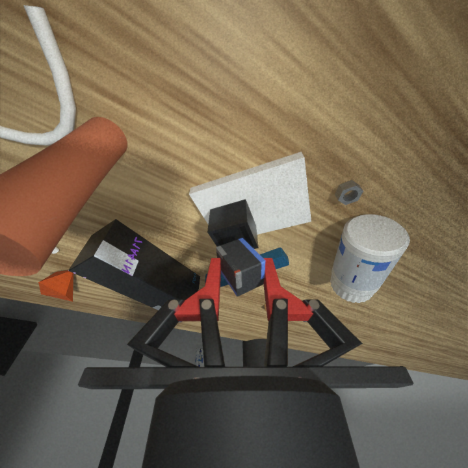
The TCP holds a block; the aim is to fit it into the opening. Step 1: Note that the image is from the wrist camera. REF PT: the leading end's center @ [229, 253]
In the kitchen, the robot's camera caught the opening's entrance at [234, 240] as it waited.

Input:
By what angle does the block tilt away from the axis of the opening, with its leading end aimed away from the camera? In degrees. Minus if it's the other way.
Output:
14

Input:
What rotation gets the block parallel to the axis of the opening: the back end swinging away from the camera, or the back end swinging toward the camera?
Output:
away

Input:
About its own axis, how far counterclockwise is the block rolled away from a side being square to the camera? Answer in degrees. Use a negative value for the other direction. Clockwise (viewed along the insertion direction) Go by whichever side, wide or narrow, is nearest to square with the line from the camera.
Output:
-26

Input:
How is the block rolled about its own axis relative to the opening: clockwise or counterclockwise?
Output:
clockwise

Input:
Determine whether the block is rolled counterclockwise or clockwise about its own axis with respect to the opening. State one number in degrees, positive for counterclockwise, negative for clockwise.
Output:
-20

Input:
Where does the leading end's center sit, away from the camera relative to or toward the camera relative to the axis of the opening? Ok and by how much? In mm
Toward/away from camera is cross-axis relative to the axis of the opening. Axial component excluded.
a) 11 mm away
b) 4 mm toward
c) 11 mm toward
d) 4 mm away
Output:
d

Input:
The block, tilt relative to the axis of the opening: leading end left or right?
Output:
left

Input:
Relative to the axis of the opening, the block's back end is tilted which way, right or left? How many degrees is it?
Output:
28° right
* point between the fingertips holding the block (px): [241, 262]
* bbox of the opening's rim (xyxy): [212, 225, 254, 253]
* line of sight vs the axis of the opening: 49°
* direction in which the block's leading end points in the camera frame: [-0.47, -0.49, 0.74]
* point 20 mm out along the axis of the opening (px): [234, 267]
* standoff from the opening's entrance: 7 mm
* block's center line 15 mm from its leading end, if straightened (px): [229, 274]
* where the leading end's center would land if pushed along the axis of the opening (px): [230, 244]
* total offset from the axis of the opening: 5 mm
